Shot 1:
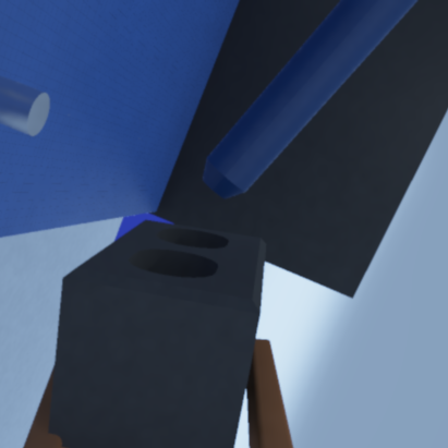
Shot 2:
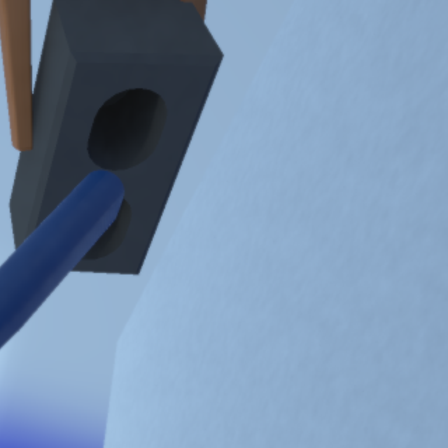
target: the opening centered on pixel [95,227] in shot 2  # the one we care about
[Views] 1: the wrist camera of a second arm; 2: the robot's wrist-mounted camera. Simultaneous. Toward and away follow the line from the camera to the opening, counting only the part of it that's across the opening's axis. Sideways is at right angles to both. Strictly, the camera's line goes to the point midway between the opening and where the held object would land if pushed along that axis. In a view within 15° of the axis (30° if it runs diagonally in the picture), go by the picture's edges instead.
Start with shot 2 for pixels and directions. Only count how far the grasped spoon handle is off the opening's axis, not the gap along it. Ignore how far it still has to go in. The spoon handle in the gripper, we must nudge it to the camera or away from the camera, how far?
Away from the camera, 22.1 mm.
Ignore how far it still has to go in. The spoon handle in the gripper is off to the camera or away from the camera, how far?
To the camera, 22.1 mm.
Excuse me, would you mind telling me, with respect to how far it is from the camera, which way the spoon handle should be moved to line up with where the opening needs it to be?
Farther from the camera
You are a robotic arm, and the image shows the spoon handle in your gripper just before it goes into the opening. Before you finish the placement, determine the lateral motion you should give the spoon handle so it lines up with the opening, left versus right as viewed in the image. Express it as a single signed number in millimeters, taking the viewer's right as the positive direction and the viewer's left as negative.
-5.0 mm
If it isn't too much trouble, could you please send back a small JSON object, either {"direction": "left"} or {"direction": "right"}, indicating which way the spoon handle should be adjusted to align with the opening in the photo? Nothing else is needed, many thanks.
{"direction": "left"}
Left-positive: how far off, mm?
-5.0 mm
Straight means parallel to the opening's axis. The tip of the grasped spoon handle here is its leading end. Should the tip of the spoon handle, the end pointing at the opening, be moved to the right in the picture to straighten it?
No
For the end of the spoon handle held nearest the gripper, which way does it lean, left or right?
left
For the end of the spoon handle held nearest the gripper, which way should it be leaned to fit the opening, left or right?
right
